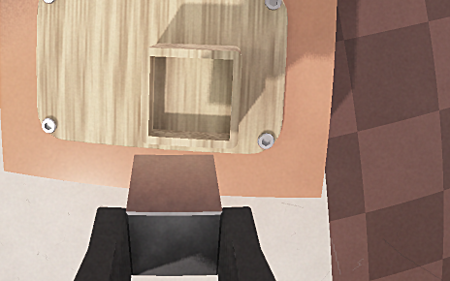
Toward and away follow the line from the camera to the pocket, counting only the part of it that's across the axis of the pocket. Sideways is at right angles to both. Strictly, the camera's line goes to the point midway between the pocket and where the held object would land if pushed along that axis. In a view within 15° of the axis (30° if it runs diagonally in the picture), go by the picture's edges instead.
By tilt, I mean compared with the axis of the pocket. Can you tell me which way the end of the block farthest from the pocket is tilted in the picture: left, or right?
Right

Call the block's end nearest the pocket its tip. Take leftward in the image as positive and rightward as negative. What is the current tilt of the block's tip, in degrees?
12°

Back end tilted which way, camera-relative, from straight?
Away from the camera.

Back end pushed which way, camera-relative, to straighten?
Toward the camera.

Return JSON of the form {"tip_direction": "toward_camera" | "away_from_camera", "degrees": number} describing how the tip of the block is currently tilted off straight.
{"tip_direction": "toward_camera", "degrees": 10}

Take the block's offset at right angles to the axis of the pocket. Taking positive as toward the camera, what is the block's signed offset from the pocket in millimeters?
-16.4 mm
